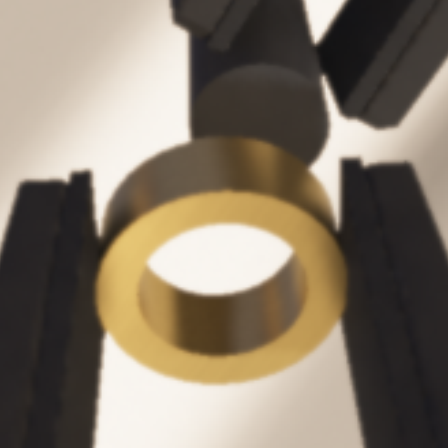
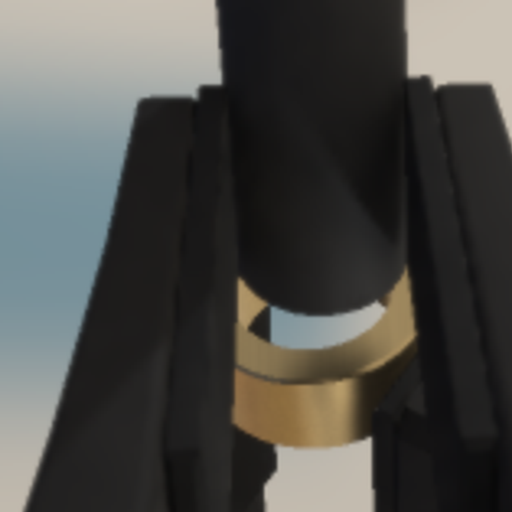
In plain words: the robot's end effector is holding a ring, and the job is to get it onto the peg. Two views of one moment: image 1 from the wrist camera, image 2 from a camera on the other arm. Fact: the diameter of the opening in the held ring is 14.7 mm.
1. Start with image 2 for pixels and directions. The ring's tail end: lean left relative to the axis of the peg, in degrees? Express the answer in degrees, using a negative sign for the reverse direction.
-3
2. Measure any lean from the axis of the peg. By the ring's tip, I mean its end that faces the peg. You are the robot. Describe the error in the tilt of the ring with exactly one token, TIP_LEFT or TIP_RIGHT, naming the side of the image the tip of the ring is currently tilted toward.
TIP_LEFT
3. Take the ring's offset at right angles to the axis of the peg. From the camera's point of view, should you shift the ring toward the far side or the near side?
The near side
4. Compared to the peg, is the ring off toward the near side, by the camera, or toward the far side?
Toward the far side, 7 mm.
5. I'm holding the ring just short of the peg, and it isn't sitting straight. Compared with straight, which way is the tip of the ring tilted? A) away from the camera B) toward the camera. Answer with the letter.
B
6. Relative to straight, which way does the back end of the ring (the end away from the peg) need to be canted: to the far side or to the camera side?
Camera side
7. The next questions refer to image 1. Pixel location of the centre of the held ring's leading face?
[218, 231]
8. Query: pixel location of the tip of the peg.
[259, 127]
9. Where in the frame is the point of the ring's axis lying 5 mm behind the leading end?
[221, 268]
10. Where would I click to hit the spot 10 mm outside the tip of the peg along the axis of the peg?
[266, 184]
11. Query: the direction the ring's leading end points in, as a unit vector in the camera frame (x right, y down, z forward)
[-0.07, -0.45, 0.89]
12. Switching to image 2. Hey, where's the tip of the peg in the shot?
[322, 252]
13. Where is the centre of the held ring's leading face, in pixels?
[312, 283]
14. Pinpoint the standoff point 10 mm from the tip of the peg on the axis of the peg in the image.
[326, 342]
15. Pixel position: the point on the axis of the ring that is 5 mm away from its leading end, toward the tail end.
[317, 322]
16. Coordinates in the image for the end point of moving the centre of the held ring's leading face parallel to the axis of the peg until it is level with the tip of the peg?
[307, 197]
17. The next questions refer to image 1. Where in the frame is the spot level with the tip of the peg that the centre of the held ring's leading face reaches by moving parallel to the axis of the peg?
[215, 173]
